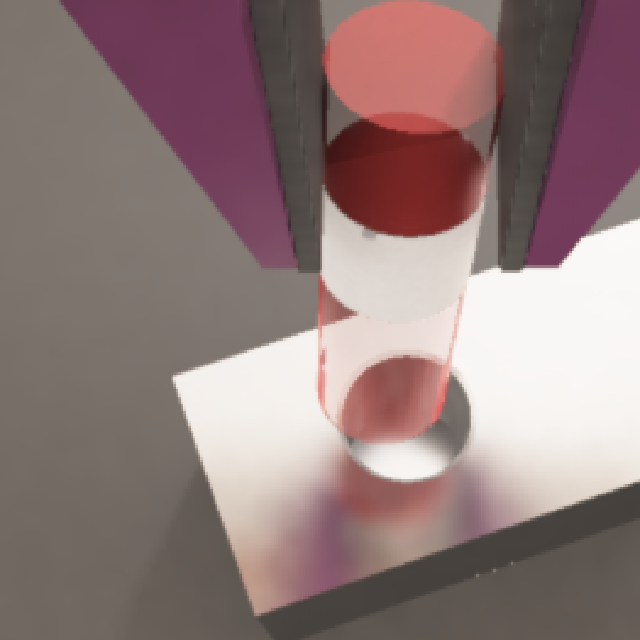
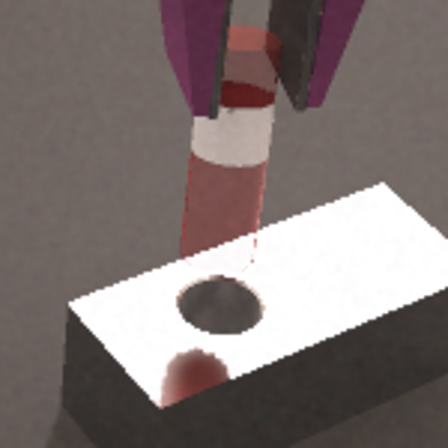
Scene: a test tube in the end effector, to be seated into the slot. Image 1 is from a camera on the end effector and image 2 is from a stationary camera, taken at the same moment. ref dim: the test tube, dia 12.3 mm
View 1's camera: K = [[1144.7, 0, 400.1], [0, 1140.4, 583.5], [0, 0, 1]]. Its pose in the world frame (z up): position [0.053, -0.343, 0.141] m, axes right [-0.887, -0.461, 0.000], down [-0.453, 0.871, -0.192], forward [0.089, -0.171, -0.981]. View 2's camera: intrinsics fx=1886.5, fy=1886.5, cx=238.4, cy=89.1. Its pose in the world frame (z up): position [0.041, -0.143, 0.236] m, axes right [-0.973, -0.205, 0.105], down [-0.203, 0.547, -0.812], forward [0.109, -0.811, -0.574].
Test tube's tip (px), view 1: [380, 395]
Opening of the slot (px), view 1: [407, 415]
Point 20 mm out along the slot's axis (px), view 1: [408, 340]
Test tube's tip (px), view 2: [216, 259]
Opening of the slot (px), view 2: [220, 304]
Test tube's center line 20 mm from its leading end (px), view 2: [230, 146]
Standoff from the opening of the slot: 12.6 mm
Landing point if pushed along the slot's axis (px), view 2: [209, 316]
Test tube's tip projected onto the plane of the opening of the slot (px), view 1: [382, 437]
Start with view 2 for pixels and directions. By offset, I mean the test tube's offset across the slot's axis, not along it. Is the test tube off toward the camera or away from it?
toward
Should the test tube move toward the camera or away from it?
away
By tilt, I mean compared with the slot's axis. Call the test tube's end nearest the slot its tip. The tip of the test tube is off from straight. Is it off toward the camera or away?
toward
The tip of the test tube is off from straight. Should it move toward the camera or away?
away
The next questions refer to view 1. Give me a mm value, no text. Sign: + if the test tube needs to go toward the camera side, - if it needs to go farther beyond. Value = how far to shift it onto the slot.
-2.5
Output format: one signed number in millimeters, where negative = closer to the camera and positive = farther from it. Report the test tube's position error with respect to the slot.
-2.5
